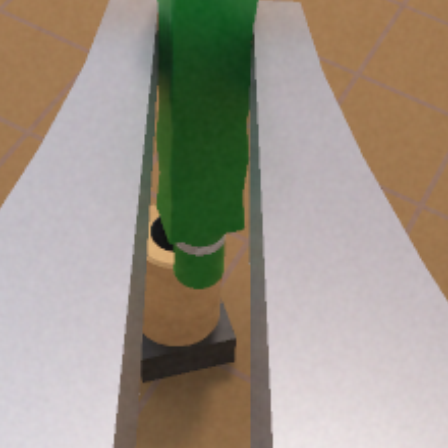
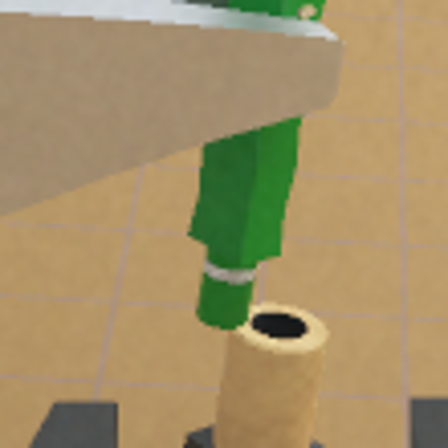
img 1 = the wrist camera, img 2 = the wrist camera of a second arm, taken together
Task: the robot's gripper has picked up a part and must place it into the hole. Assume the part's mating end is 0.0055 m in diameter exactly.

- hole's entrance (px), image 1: (177, 231)
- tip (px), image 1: (198, 270)
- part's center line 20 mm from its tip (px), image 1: (202, 132)
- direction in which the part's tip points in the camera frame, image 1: [-0.04, 0.79, 0.61]
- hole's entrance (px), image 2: (279, 325)
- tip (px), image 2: (221, 317)
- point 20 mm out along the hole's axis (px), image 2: (305, 153)
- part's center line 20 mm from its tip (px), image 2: (252, 139)
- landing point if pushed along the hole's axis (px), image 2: (217, 344)
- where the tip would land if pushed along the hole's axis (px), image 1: (198, 289)
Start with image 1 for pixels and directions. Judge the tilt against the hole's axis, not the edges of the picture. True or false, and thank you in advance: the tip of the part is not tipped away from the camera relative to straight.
True
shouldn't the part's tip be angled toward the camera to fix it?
no
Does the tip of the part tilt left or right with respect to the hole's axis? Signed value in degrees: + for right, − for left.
0
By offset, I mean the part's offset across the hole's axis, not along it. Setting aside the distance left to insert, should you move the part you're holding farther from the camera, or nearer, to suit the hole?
Farther
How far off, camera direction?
8.4 mm too close to the camera.
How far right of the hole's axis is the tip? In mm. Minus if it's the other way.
+2.4
